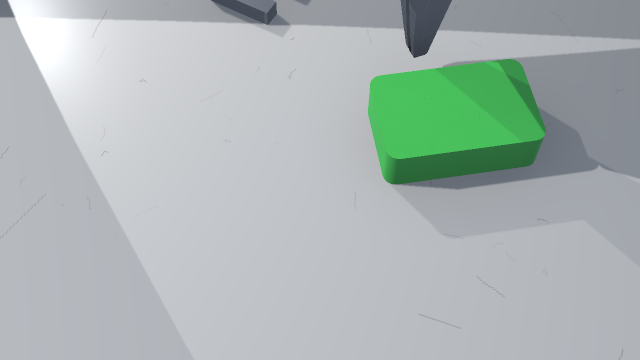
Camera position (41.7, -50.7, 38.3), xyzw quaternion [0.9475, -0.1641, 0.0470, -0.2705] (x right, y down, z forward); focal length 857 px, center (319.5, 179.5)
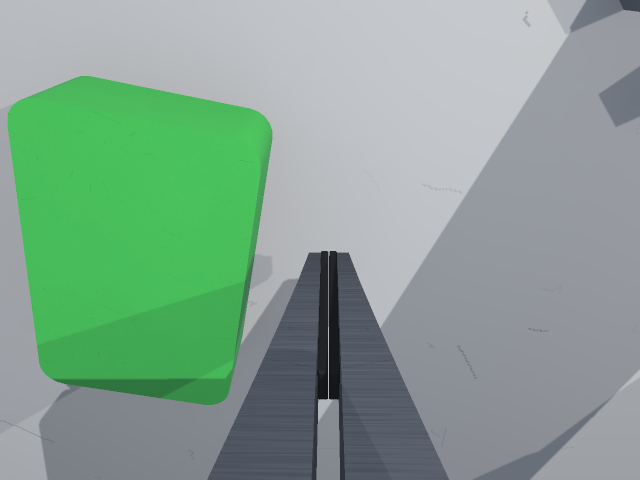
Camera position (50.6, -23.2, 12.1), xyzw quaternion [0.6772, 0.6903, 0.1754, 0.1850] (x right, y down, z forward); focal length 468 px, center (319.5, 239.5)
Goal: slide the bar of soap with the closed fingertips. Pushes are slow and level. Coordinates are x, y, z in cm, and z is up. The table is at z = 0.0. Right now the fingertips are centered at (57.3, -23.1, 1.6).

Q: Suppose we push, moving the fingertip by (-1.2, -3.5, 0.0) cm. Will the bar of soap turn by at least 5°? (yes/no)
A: yes

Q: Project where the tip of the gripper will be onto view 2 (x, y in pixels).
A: (193, 220)

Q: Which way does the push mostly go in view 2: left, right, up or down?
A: left

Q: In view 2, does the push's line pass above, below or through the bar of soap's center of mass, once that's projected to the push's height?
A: Above it

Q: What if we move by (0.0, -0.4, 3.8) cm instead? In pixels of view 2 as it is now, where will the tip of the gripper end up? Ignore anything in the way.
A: (307, 367)

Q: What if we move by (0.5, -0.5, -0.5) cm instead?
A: (312, 267)

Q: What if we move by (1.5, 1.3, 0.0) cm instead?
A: (372, 308)
